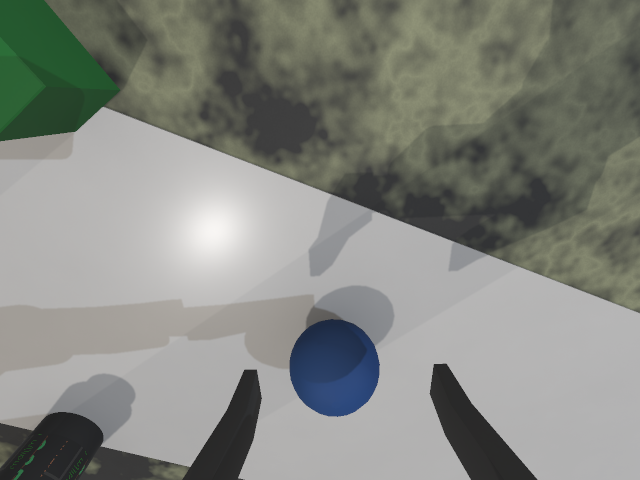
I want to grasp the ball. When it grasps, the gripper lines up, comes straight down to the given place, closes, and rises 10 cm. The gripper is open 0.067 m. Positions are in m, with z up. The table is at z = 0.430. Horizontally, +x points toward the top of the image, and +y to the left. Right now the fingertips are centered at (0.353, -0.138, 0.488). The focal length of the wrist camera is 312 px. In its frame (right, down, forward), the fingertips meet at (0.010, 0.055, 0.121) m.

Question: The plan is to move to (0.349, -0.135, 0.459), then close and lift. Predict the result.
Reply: It slips out as the fingers close.

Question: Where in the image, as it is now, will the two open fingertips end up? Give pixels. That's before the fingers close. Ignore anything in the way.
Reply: (264, 340) and (404, 335)

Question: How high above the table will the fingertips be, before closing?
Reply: 0.029 m
